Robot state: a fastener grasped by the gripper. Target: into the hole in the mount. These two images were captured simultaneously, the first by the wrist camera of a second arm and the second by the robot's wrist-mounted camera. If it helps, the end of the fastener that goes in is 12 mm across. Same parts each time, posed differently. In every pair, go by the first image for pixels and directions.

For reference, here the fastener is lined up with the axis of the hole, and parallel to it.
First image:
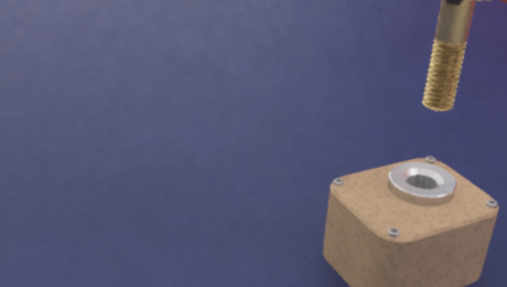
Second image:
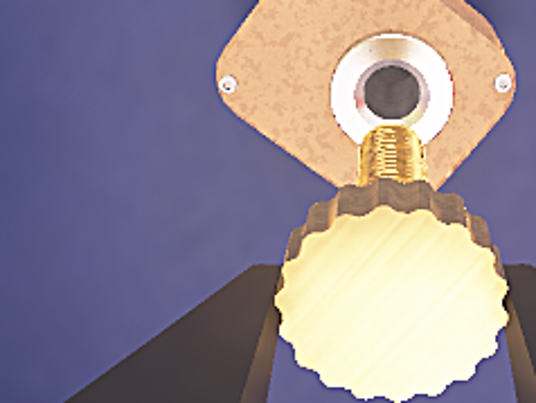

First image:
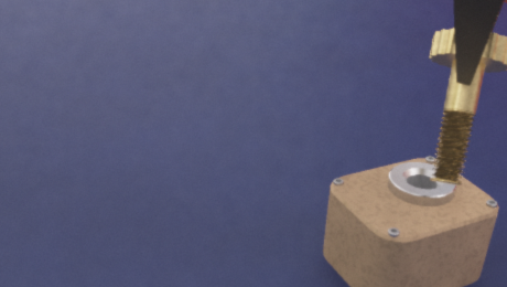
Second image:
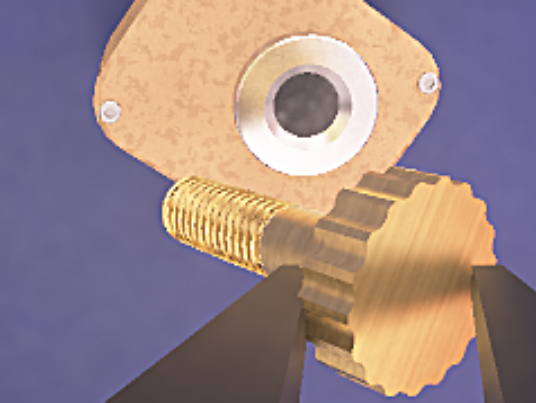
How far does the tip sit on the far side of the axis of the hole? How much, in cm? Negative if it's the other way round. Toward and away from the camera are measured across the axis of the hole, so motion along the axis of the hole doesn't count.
-2.54
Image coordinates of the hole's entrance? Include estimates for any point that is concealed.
(422, 178)

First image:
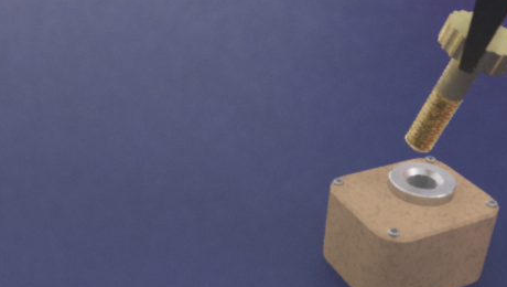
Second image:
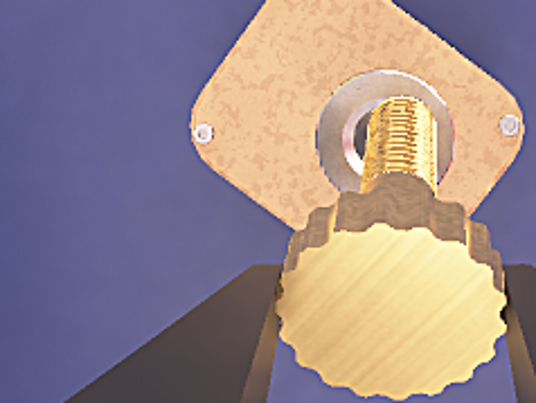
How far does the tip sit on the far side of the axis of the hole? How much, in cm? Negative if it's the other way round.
0.42
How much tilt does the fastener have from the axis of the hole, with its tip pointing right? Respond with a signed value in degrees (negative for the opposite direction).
-18
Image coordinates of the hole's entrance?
(422, 178)

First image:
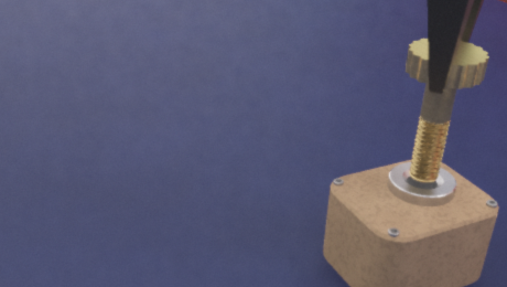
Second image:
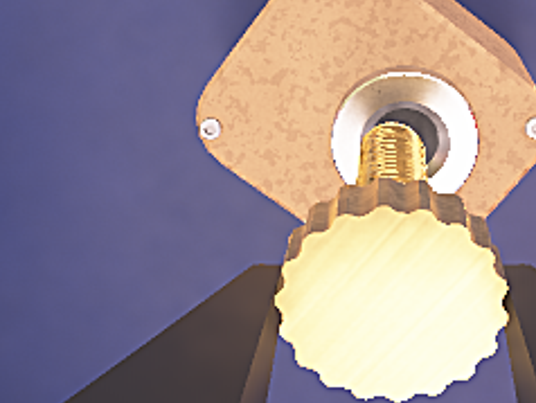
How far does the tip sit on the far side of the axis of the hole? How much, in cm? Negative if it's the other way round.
-0.24
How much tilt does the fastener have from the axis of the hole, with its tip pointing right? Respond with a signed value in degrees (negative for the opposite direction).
0
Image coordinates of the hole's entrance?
(422, 178)

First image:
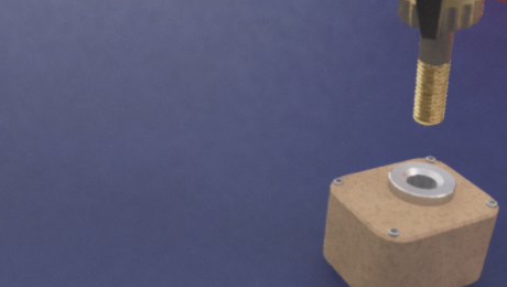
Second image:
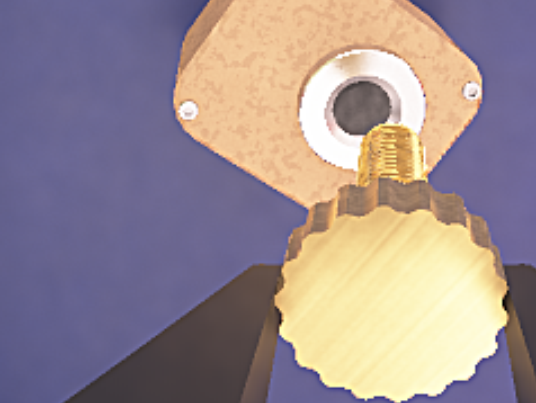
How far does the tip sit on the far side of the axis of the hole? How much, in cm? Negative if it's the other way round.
0.12
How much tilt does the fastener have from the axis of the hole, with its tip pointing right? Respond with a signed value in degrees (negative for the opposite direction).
4
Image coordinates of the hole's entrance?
(422, 178)

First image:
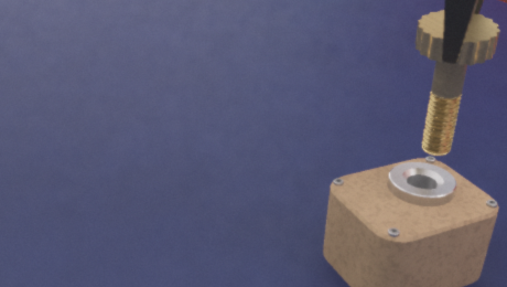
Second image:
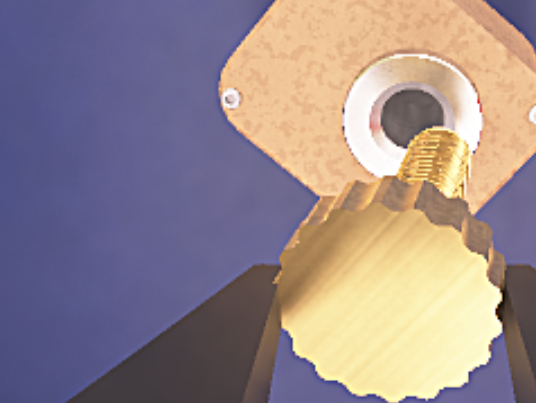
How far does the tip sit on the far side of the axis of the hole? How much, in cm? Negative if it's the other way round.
0.56
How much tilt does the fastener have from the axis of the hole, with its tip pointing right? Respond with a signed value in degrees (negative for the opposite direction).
1
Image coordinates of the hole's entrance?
(422, 178)
